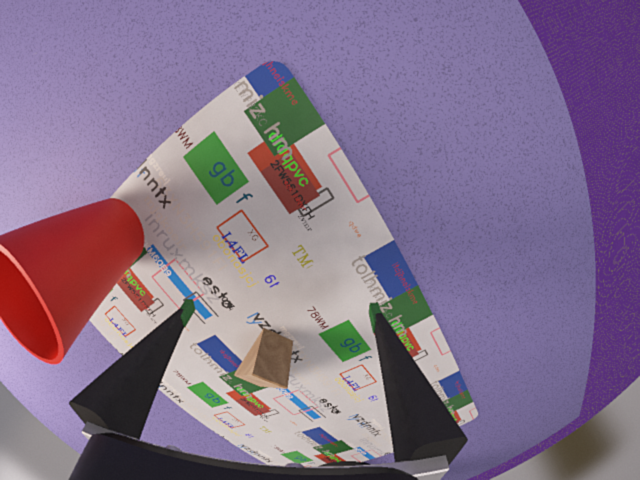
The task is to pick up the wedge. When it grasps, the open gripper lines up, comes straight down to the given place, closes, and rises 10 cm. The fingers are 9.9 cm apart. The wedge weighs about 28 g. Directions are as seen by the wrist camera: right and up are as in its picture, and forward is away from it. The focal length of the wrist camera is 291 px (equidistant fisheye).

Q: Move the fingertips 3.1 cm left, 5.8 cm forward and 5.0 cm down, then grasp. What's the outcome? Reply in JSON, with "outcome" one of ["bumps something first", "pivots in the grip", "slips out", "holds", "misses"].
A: {"outcome": "holds"}

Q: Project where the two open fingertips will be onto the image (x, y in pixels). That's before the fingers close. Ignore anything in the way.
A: (194, 345) and (314, 352)

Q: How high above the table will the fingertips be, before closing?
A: 1.3 cm

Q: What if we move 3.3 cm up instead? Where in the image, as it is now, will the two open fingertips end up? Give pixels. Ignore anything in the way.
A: (192, 247) and (369, 247)

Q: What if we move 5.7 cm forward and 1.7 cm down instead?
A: (226, 310) and (355, 312)

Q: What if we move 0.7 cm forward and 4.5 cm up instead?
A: (197, 226) and (367, 224)

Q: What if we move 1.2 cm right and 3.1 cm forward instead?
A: (229, 295) and (378, 296)

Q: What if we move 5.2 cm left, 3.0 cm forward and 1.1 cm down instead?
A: (150, 306) and (280, 314)

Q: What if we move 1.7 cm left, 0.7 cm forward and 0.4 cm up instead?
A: (175, 294) and (337, 299)
